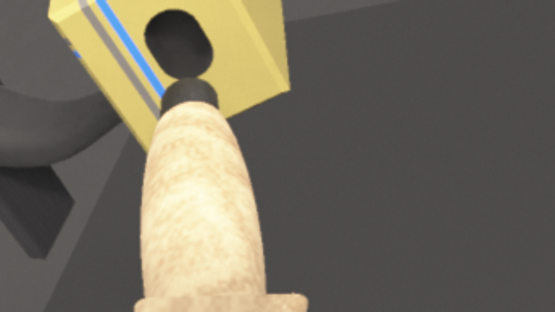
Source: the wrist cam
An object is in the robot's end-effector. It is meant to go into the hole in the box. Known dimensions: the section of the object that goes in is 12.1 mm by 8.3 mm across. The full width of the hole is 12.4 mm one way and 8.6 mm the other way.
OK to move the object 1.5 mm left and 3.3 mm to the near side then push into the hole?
Not yet. Swing the object's rear end 3 degrees left, pivoting on its leading end. Turn it 31 degrees counterclockwise, as seen from its rear end. Then make that move, and slide it straight in.
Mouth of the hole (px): (179, 45)
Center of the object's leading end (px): (188, 111)
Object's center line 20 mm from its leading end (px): (197, 207)
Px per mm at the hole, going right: 6.7
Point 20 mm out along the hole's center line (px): (177, 131)
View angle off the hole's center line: 33 degrees
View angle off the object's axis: 37 degrees
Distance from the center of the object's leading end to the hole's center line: 3.6 mm
